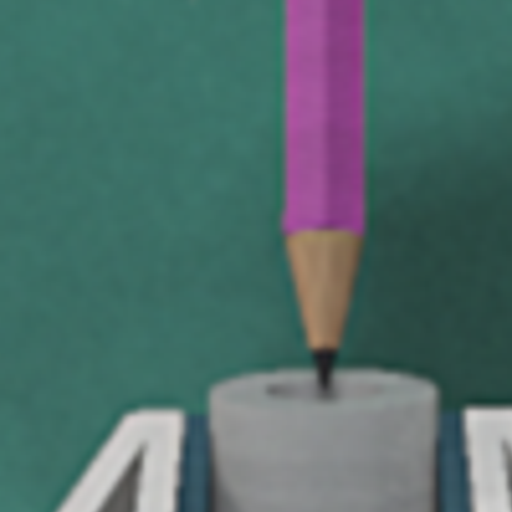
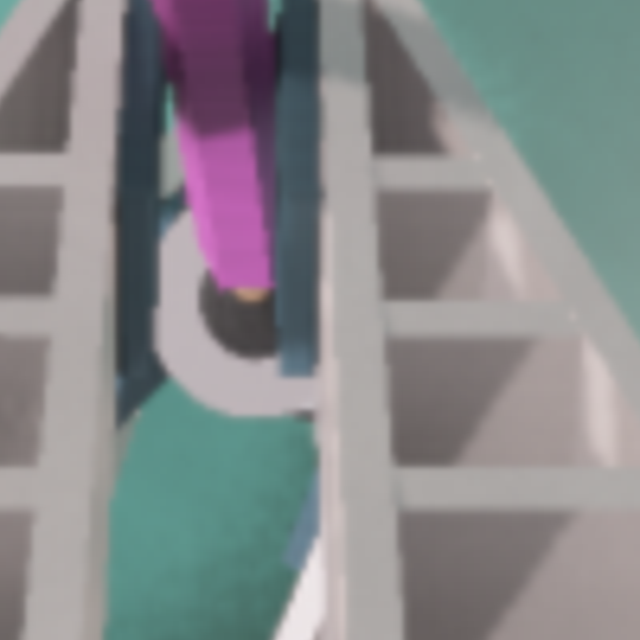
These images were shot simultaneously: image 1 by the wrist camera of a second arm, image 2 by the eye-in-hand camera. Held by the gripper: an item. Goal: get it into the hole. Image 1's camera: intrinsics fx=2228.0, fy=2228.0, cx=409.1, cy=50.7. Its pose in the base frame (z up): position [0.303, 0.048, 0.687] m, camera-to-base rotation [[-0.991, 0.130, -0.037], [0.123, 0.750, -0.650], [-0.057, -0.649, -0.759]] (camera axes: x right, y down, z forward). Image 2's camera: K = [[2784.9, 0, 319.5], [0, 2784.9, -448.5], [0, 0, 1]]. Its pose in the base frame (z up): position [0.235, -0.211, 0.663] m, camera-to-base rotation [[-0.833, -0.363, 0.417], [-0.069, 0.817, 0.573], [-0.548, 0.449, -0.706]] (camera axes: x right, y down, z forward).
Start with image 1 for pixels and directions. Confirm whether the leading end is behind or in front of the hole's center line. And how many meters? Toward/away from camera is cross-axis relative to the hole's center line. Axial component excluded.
in front, 0.0001 m

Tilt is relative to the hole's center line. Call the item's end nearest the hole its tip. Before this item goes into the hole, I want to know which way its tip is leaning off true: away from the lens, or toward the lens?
Toward the lens

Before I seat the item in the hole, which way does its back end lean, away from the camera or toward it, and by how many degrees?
Away from the camera, by 22 degrees.
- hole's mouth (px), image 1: (324, 389)
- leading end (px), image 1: (324, 387)
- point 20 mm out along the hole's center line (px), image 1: (323, 127)
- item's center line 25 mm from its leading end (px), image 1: (325, 76)
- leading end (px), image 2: (254, 300)
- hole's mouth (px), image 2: (255, 299)
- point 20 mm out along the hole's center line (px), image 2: (187, 301)
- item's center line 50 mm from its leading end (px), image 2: (215, 31)
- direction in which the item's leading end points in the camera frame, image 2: [0.03, 0.55, 0.83]
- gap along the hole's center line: 0.0002 m
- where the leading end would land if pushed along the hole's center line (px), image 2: (255, 300)
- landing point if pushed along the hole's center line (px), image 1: (324, 390)

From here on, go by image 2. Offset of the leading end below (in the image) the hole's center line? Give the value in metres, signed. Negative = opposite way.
0.0001
